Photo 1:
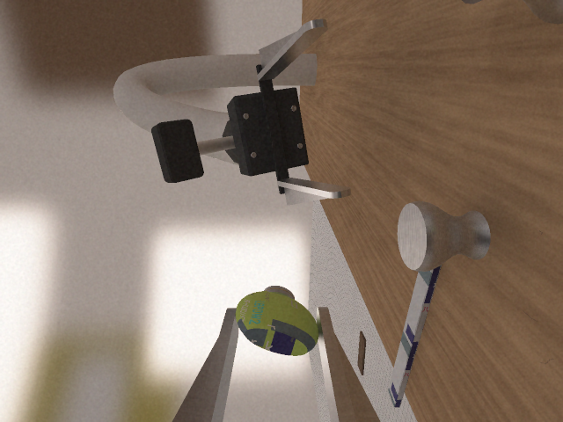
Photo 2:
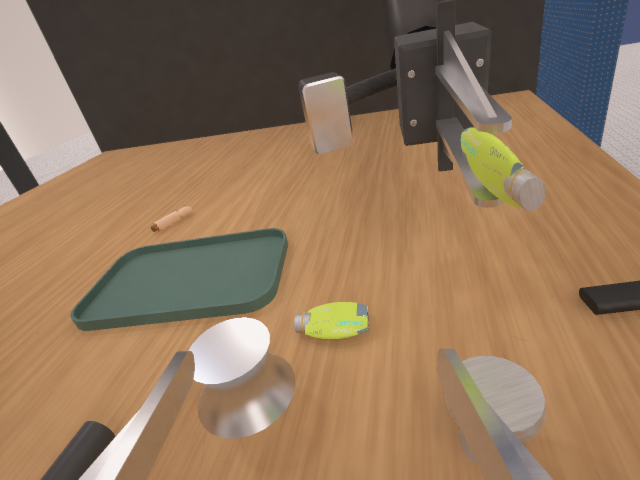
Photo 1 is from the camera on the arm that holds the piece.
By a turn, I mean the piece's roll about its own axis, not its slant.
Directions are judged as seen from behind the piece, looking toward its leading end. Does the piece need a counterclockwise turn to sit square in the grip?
Yes

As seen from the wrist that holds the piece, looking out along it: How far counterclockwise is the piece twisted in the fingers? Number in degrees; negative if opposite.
-17

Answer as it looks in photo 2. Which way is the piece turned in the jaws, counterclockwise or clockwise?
Counterclockwise
